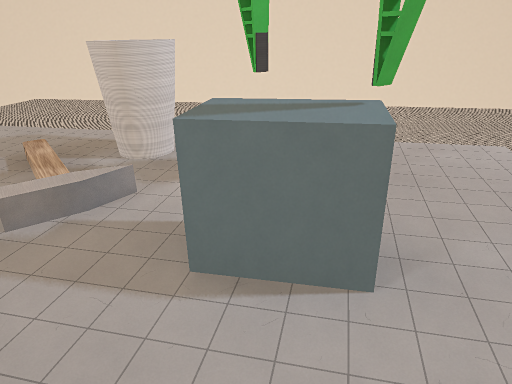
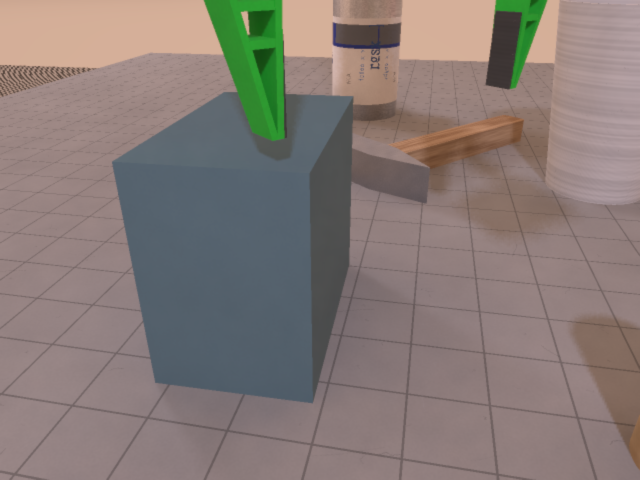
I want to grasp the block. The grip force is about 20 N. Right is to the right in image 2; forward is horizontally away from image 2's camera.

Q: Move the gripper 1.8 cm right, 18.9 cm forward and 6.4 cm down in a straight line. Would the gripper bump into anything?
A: Yes.
